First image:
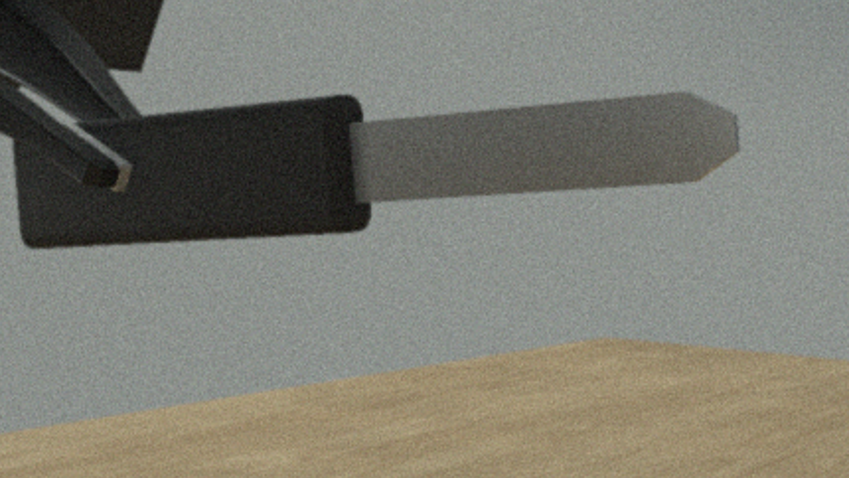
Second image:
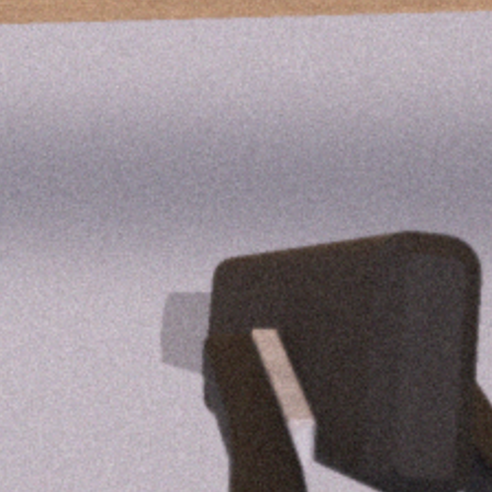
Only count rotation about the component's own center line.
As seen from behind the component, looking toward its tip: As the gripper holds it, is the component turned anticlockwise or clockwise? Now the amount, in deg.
6.5° clockwise
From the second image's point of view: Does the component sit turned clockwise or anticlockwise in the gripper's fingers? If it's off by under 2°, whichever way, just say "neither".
clockwise
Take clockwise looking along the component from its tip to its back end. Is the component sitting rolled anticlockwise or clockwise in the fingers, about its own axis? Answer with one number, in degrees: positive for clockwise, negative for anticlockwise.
-6.5
